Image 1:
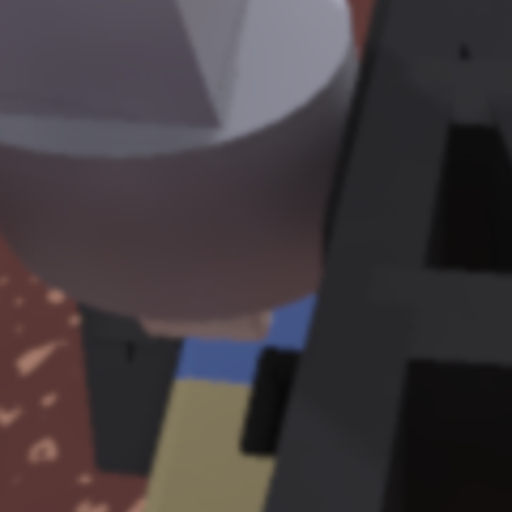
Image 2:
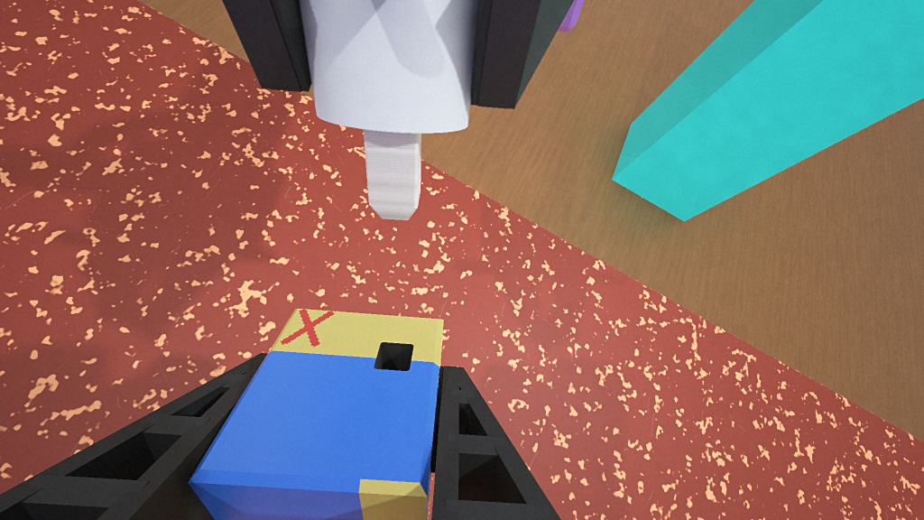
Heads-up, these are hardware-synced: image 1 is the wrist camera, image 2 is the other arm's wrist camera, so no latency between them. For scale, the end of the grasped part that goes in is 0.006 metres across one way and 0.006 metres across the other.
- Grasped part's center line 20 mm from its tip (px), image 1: [165, 142]

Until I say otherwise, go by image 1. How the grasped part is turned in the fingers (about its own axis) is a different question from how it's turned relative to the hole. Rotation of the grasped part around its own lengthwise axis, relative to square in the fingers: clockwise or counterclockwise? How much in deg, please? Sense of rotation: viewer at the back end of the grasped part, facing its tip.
0°
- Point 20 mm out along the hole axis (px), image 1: [261, 333]
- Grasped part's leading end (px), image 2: [396, 212]
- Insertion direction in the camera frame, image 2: [-0.08, 0.83, 0.55]
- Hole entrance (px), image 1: [296, 404]
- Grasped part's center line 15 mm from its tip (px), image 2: [393, 91]
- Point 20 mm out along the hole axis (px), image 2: [391, 264]
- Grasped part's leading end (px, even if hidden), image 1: [224, 286]
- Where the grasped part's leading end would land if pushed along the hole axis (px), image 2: [400, 357]

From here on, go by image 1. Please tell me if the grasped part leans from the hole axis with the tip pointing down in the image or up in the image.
Down

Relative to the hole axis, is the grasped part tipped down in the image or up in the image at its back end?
Up
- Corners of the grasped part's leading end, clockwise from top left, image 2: [385, 205], [411, 207], [408, 220], [381, 218]
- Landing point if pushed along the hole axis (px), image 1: [281, 397]
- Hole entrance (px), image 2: [394, 356]
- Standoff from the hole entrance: 28.6 mm

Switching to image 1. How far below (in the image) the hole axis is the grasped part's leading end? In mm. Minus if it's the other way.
-0.4

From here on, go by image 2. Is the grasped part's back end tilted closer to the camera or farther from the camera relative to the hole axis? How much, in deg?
3° closer

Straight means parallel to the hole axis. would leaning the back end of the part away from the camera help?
yes
